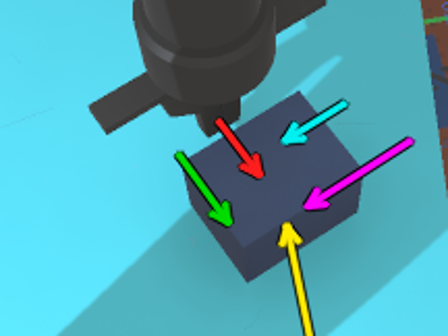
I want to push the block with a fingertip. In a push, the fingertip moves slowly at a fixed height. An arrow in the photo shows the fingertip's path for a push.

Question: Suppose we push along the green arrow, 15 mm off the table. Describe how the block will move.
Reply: It slides, and turns counterclockwise by about 25° (seen from above).
